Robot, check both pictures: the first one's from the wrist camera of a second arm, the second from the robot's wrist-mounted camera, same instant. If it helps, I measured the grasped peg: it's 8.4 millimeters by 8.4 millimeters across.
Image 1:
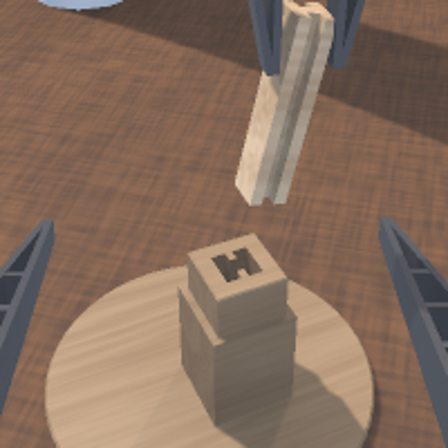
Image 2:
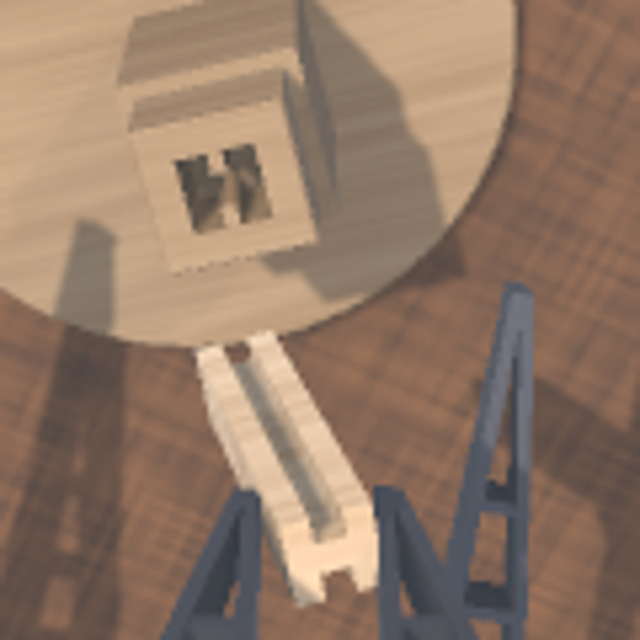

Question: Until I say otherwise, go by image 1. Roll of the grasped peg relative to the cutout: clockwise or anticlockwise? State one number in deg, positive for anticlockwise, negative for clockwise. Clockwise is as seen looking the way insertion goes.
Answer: -3

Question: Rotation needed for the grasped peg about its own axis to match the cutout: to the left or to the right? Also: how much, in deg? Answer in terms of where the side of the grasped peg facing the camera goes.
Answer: 3 deg right

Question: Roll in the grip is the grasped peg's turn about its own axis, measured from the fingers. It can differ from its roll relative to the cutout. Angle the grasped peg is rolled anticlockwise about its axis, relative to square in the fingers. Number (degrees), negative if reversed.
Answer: 10

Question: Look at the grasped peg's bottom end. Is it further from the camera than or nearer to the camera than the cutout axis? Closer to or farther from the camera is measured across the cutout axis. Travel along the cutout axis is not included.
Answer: Nearer

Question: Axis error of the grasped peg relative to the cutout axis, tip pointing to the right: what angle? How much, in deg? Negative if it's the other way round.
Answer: -12

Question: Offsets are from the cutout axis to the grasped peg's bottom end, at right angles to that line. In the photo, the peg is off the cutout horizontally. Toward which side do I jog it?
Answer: The left side

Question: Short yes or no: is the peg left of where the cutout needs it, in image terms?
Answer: No

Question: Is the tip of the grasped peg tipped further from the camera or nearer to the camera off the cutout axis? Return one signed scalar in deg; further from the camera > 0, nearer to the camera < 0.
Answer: -6

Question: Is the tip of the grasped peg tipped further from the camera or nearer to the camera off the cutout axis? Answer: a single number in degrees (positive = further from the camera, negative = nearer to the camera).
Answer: -6
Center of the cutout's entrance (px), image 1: (236, 264)
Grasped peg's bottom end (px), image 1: (259, 193)
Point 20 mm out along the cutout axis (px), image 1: (237, 199)
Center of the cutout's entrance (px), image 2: (224, 189)
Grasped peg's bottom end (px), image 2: (241, 376)
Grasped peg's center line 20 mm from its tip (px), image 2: (281, 453)
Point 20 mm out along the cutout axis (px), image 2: (217, 256)
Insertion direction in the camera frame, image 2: [0.00, -0.42, 0.91]
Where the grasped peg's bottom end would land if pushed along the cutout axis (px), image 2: (247, 268)
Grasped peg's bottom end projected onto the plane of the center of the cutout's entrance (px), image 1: (256, 291)

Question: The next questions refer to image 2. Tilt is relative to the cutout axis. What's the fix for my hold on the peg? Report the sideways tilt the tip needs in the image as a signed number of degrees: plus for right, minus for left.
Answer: 12°

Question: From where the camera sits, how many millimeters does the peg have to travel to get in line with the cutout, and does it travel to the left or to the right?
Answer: 3.5 mm, to the left
